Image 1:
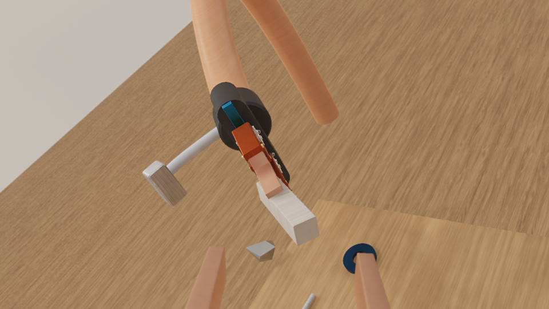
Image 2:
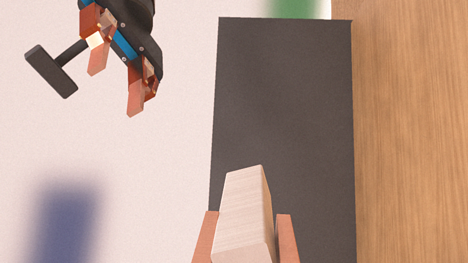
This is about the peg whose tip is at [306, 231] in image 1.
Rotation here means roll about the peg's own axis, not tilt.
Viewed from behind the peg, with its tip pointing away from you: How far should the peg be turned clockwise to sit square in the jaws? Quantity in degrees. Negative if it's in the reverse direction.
17
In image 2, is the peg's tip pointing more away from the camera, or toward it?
away
